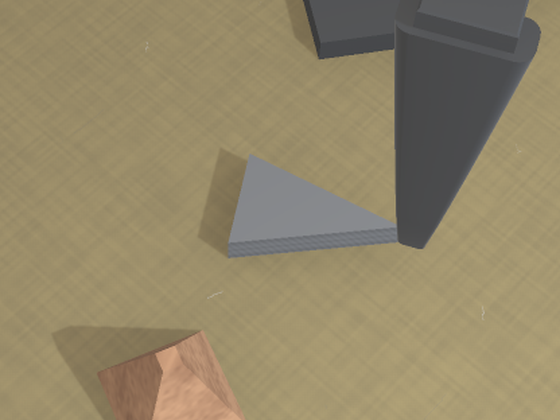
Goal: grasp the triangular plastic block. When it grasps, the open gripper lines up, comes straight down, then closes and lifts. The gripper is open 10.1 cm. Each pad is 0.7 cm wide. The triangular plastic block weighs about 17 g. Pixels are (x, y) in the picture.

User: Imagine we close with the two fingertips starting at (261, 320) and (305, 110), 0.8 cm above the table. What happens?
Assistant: It's held firmly, and lifts cleanly.
